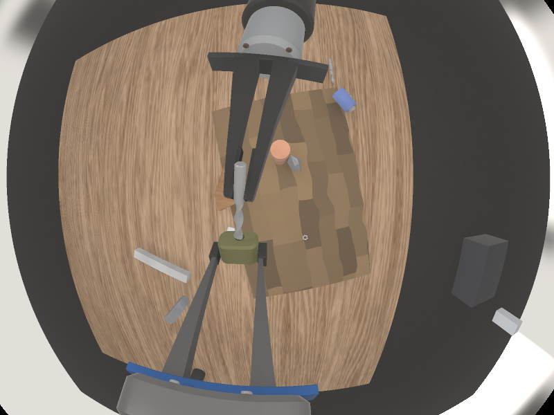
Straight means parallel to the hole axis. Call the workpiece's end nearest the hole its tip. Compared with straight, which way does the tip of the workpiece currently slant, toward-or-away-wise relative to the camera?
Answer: Away from the camera

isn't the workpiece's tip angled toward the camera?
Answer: no

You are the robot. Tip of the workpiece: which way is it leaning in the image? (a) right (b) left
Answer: b

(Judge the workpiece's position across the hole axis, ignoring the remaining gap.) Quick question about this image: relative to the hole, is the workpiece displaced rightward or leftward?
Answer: It's displaced leftward.

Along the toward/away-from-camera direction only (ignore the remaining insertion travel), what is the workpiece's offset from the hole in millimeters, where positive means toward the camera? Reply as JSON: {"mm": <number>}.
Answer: {"mm": 5.3}

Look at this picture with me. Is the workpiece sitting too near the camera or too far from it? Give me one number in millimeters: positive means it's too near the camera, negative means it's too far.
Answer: +5.3 mm
